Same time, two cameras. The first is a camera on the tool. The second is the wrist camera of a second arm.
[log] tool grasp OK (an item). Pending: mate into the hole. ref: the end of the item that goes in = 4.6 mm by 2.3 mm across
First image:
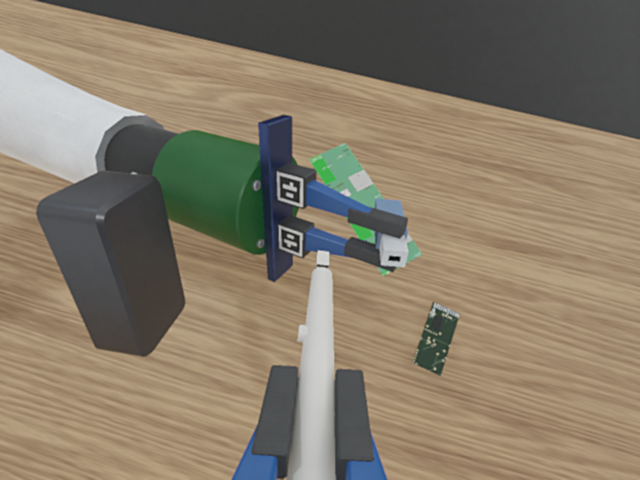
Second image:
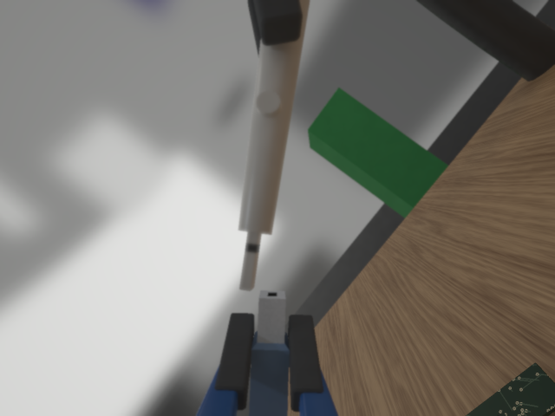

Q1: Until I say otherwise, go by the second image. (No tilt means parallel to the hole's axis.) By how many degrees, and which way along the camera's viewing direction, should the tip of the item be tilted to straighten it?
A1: 3° away from the camera

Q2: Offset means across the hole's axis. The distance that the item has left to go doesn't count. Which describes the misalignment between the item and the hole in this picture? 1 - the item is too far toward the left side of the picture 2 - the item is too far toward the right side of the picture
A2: 1

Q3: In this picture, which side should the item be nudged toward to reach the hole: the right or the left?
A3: It should be nudged toward the right.

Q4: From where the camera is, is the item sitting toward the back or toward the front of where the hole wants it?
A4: front

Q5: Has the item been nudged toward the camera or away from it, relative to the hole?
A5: Toward it

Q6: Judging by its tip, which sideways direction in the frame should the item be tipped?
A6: Right

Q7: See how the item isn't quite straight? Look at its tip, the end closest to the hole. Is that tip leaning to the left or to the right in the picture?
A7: Left
